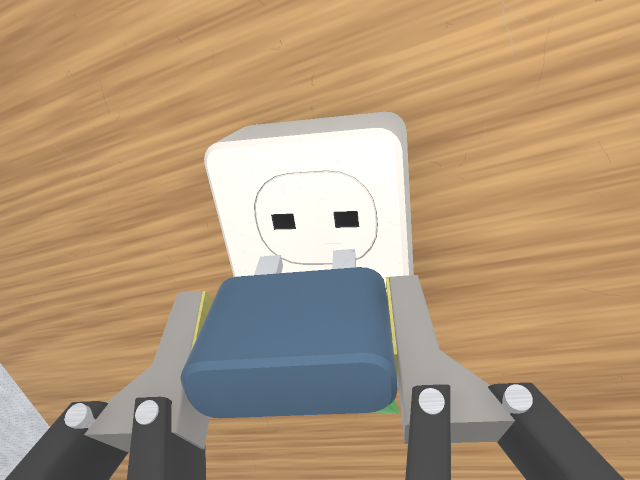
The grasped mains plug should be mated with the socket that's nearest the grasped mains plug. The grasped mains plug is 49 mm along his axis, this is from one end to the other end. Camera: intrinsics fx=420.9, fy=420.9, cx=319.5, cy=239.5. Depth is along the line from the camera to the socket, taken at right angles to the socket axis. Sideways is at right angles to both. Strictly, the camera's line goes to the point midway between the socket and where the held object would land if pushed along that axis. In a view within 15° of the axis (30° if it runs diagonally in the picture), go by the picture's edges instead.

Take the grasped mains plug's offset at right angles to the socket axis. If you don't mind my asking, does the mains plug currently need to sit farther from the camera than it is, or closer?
closer

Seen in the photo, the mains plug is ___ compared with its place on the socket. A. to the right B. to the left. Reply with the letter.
A

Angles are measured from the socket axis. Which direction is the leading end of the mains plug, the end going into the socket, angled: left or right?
left
